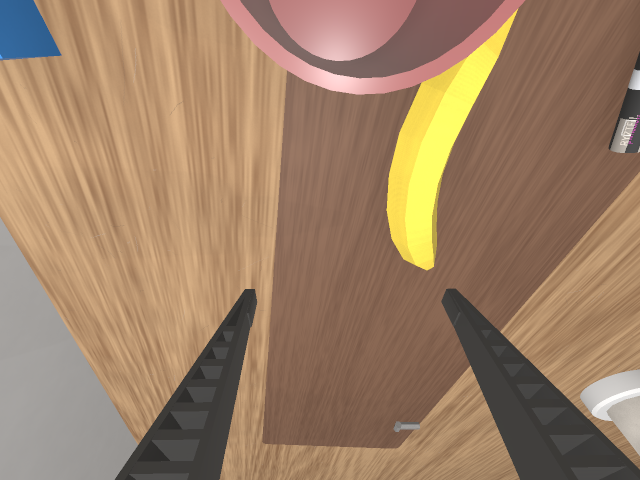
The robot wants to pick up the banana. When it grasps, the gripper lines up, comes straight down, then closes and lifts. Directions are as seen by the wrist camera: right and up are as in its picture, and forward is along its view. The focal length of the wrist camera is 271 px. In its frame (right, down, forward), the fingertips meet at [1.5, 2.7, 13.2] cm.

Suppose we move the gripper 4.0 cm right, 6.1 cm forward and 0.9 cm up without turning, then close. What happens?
It slips out of the fingers as they lift.

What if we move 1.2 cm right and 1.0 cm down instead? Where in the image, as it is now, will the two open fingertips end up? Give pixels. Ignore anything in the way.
[281, 315] and [468, 314]

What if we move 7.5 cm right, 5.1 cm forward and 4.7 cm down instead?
[386, 351] and [520, 350]

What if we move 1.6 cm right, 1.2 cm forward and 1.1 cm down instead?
[292, 311] and [463, 311]

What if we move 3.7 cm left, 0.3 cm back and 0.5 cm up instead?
[177, 285] and [369, 285]

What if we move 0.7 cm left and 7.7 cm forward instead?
[270, 275] and [388, 274]

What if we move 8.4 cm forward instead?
[281, 273] and [395, 273]

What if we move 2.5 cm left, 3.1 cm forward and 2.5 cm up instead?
[226, 243] and [378, 243]

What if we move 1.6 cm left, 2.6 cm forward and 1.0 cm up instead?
[238, 268] and [394, 268]
